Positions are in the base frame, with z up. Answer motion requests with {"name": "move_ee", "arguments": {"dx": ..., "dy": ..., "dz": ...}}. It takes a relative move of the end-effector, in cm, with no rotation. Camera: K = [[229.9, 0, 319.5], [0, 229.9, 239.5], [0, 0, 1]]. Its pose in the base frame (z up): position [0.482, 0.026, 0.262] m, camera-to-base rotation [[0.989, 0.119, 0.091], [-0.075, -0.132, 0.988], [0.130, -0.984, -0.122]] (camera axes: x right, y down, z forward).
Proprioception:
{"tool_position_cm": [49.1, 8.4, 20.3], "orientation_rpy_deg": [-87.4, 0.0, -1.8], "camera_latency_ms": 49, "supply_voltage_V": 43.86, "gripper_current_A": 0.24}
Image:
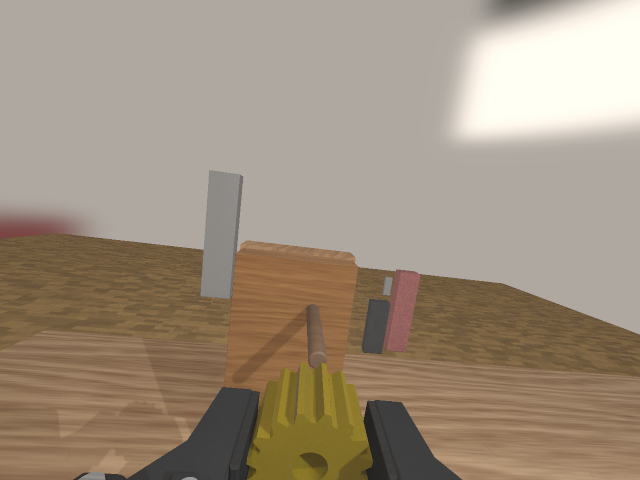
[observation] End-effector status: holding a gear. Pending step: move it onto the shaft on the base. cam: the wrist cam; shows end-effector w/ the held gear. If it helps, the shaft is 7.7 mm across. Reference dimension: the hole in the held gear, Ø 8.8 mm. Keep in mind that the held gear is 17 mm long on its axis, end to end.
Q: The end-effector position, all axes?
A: [49.1, 8.4, 20.3]
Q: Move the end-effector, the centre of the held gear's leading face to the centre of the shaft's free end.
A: {"name": "move_ee", "arguments": {"dx": 0.4, "dy": 2.1, "dz": 0.0}}
